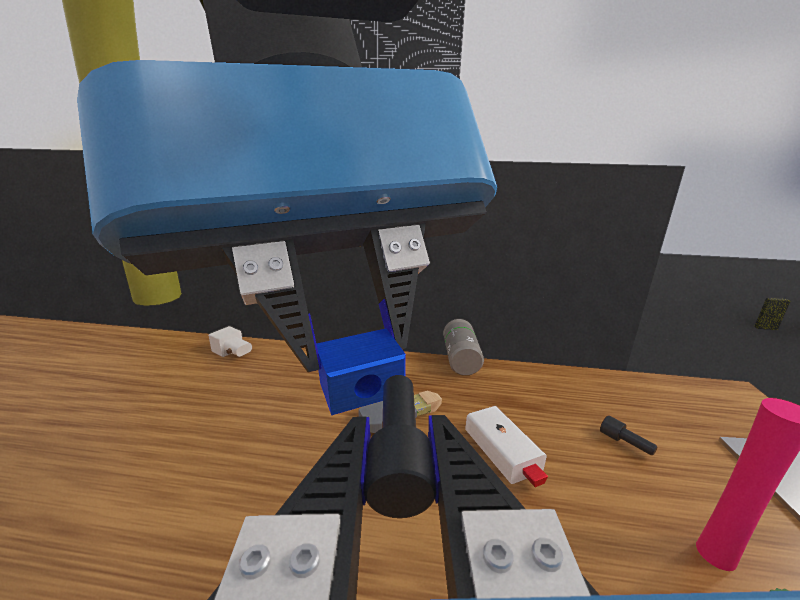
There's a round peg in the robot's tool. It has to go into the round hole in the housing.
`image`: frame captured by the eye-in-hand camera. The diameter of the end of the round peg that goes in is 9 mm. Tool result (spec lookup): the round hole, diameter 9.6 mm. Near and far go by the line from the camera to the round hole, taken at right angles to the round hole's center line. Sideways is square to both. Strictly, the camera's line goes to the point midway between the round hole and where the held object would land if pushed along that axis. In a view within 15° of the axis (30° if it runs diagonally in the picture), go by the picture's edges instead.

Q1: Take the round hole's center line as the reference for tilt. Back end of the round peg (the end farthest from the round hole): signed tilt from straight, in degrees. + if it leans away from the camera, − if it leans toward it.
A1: -9.0°
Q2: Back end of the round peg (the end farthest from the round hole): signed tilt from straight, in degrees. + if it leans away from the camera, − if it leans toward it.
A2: -9.0°
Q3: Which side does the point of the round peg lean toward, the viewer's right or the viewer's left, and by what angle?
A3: The viewer's right, 19.8°
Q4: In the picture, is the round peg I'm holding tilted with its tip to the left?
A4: No
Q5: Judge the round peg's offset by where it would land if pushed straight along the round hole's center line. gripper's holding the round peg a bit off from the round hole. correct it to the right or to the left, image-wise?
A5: to the left
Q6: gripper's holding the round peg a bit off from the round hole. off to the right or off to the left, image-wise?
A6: to the right
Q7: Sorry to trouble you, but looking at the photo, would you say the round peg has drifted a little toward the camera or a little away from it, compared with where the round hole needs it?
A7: toward
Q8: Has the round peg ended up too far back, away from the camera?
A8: No
